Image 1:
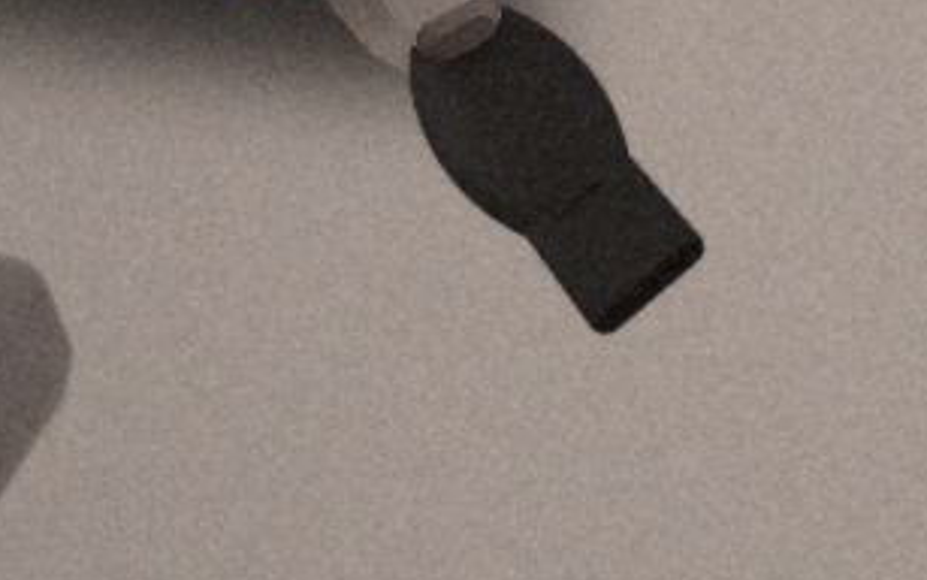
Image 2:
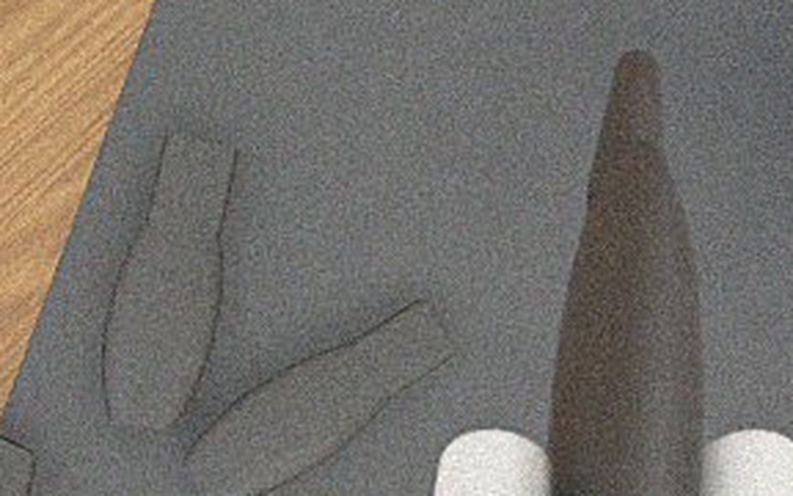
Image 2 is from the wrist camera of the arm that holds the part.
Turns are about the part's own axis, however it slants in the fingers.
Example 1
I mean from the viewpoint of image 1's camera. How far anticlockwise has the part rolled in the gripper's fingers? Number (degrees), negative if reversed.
13

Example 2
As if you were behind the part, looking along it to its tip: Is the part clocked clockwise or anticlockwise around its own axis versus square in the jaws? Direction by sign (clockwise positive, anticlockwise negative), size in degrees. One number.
13

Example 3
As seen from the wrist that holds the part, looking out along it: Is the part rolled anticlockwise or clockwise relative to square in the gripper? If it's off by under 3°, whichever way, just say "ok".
clockwise

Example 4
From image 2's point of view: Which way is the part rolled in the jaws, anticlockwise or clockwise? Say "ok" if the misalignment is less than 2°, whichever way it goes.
clockwise
